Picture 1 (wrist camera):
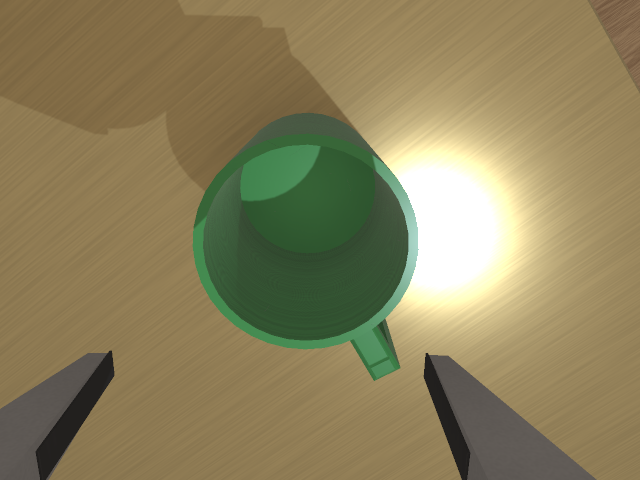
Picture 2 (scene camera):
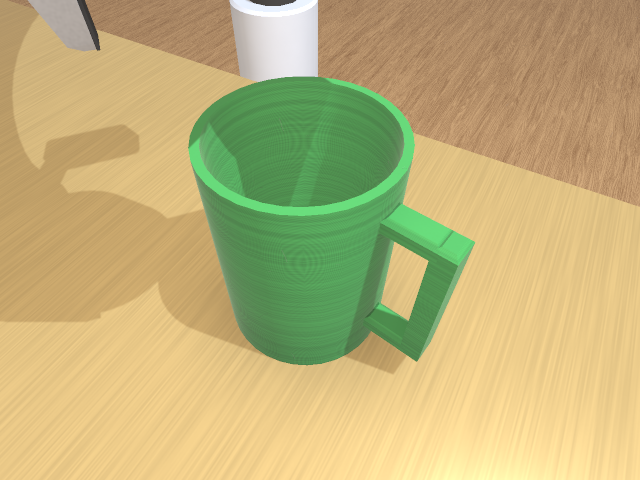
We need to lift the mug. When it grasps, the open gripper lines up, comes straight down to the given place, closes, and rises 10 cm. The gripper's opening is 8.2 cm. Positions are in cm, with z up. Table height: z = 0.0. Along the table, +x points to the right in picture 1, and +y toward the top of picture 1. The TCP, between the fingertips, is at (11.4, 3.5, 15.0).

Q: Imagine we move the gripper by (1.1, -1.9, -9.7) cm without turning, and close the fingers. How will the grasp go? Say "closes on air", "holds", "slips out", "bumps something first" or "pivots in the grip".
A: holds

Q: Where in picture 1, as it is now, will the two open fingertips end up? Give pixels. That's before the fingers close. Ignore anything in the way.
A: (219, 288) and (401, 290)

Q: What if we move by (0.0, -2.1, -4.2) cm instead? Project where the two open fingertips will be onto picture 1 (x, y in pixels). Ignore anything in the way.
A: (162, 353) and (396, 355)

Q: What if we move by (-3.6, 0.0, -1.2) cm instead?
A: (2, 341) and (291, 343)
